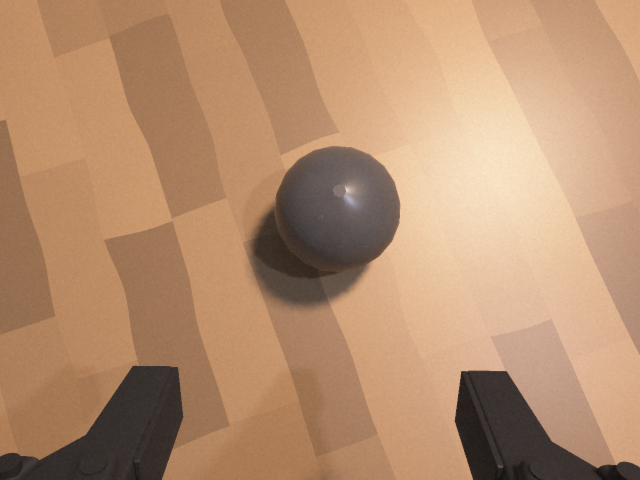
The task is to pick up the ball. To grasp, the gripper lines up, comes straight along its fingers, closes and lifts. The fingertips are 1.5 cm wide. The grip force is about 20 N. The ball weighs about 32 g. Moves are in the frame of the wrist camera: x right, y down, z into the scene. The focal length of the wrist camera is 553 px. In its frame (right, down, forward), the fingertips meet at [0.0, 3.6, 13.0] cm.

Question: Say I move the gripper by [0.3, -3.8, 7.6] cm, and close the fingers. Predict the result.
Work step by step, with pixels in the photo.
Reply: Open fingertips: [239, 233] and [414, 235]
Their height above the table: 2.2 cm
Way in: clear.
The fingers overlap it by 1.9 cm from their tips.
Width at the pads: 4.4 cm
Once gripped, the pads press on it about 15° from head-on.
Weight: about 32 g
Center of mass: [337, 209]
The pads can hold that.
Answer: It's held firmly, and lifts cleanly.
